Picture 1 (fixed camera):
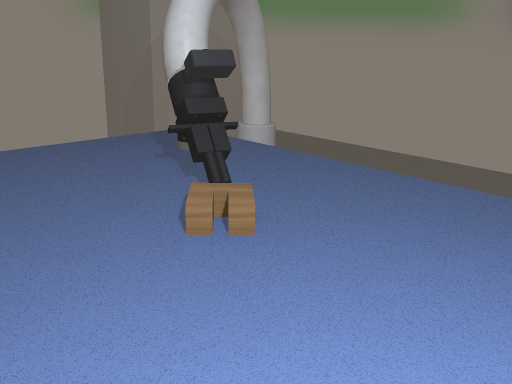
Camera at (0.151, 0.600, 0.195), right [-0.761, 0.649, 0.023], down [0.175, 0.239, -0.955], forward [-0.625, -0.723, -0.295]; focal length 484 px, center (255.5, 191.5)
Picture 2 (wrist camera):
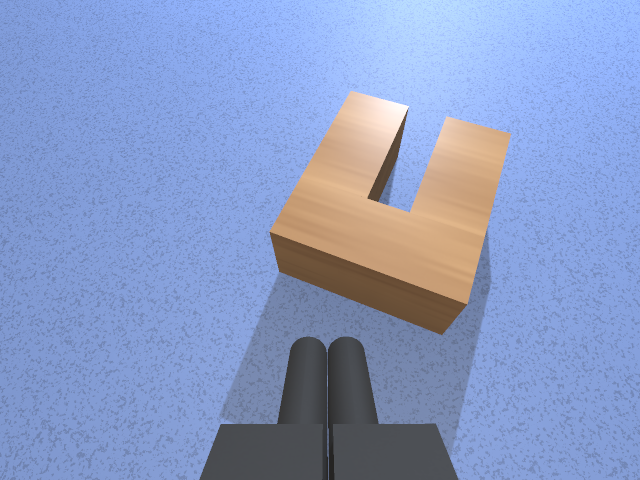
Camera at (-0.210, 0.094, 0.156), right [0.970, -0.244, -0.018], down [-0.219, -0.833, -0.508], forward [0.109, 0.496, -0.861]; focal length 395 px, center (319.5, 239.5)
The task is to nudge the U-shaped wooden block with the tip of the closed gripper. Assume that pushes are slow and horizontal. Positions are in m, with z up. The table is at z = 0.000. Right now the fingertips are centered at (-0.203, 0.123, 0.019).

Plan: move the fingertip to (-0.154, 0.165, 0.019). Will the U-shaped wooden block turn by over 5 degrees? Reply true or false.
true

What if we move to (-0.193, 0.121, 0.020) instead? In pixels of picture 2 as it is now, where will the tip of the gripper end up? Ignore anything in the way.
(355, 368)

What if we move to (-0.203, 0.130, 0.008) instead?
(323, 357)
